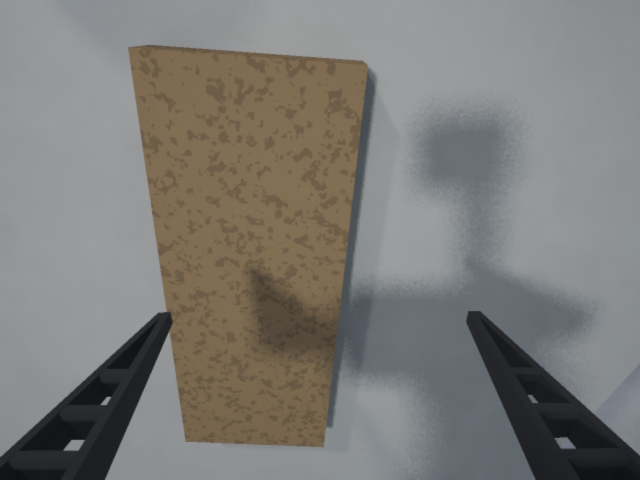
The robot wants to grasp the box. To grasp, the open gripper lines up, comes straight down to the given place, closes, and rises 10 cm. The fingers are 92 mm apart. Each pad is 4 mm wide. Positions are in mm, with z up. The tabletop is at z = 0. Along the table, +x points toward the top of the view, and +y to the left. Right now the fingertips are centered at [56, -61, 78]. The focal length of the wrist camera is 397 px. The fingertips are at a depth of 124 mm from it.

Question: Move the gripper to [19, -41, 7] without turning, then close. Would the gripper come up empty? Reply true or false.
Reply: true

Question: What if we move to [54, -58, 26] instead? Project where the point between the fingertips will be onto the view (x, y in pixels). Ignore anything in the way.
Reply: [313, 241]

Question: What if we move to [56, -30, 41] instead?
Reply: [241, 256]

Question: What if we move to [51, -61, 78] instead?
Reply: [319, 329]

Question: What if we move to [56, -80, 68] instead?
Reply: [375, 296]
